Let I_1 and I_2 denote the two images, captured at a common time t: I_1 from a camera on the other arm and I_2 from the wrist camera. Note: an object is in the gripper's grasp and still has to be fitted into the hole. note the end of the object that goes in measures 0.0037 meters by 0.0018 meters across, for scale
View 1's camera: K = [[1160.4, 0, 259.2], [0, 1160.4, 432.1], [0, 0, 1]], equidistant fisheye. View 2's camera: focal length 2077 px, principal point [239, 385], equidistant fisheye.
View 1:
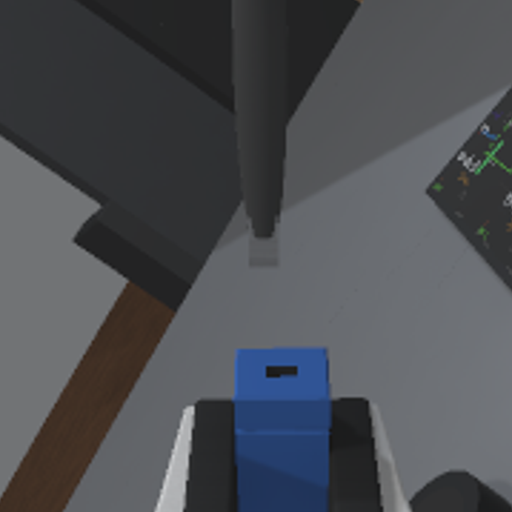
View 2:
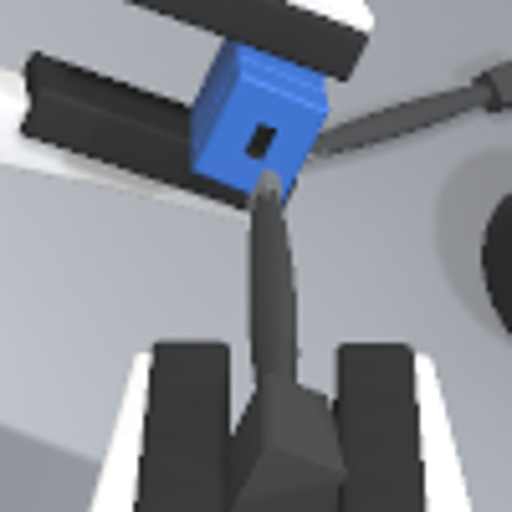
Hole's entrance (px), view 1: [281, 371]
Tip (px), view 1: [264, 263]
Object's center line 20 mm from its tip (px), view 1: [261, 121]
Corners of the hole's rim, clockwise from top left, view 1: [266, 366], [297, 365], [297, 376], [266, 376]
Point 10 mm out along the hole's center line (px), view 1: [281, 312]
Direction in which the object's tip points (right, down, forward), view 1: [0.02, 0.74, 0.68]
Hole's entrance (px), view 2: [260, 142]
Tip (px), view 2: [264, 185]
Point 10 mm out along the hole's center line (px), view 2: [262, 175]
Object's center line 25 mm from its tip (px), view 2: [271, 289]
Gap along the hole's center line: 18.4 mm
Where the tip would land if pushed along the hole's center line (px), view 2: [259, 122]
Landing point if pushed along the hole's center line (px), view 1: [266, 376]
